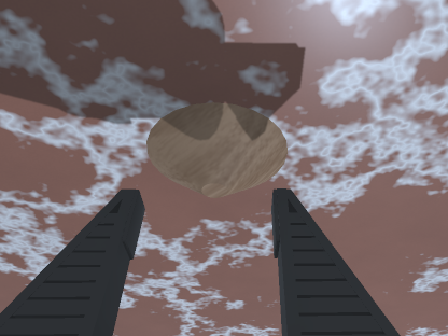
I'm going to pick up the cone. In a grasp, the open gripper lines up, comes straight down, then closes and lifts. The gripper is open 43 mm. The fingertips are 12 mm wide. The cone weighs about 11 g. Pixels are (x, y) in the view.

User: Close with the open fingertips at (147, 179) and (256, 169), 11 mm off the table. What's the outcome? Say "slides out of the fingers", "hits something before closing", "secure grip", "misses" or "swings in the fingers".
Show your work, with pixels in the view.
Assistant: Way in: clear.
The fingers overlap it by 6 mm from their tips.
They meet a corner or a slope.
That's too steep for friction to hold.
Answer: slides out of the fingers
